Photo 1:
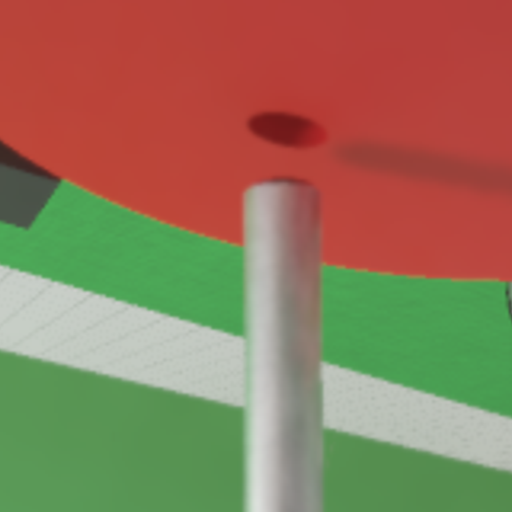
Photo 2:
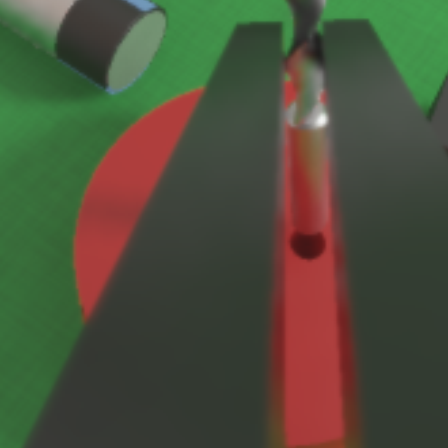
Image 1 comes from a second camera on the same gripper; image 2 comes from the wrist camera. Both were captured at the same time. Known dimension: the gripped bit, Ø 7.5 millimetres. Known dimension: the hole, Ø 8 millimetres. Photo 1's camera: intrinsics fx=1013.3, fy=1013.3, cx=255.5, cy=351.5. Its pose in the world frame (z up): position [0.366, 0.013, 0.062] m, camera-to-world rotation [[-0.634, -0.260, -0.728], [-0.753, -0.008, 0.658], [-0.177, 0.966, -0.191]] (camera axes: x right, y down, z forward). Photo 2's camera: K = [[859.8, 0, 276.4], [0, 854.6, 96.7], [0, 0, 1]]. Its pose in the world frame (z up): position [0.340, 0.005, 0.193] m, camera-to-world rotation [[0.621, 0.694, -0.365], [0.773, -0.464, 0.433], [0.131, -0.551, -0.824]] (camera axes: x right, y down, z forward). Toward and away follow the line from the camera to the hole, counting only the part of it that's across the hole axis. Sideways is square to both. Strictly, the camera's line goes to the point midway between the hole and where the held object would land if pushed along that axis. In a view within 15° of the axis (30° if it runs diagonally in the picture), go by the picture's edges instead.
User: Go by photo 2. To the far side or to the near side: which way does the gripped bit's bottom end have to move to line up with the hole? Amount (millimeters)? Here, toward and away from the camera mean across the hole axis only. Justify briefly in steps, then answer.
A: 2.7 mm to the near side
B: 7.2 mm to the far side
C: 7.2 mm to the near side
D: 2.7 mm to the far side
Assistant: Photo 2: leading end at (309, 221), hole at (307, 242)
Photo 1: leading end at (283, 186), hole at (287, 130)
Let g be the gap along the axis, d the offset away from photo 2's camera, and s the offset to the right in photo 2
s ≈ -1.4 mm
In photo 2 it looks 4.4 mm out along the axis: 0.44 g + 0.9 d + 0.01 s = 4.4
In photo 1 it looks 5.3 mm out along the axis: 0.92 g + 0.38 d - 0.11 s = 5.3
Solving: g = 4.5 mm, d = 2.7 mm
Answer: A
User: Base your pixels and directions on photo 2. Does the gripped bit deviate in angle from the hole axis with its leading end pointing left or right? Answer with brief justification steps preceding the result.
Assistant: Leading end at (309, 221)
50 mm back along its center line: (304, 69)
If it were straight, that would be at (358, 92)
The difference has a component of 58.0 px left
At about 5.98 px/mm, that's 58.0 / 5.98 = 9.7 mm
Its rear end leans asin(9.7 / 50) = 11° that way, so its leading end points right
Answer: Right
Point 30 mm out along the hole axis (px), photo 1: (230, 435)
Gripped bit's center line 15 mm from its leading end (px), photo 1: (283, 337)
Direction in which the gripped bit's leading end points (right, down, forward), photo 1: [0.00, -0.99, 0.11]
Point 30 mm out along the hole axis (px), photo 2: (333, 177)
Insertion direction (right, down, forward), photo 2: [-0.13, 0.55, 0.82]
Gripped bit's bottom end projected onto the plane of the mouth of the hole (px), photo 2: (305, 230)
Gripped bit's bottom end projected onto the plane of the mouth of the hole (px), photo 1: (290, 143)
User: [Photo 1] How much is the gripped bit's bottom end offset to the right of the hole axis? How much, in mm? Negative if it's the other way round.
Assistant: 0.6
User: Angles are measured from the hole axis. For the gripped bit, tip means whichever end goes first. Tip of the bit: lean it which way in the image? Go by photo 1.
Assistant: Right
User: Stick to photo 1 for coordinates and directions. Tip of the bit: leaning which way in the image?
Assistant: Left
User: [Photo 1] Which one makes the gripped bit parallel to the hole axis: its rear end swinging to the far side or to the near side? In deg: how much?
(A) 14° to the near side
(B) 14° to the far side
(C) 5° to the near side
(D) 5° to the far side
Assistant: C
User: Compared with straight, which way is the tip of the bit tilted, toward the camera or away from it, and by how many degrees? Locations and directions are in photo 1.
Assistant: Toward the camera, 5°
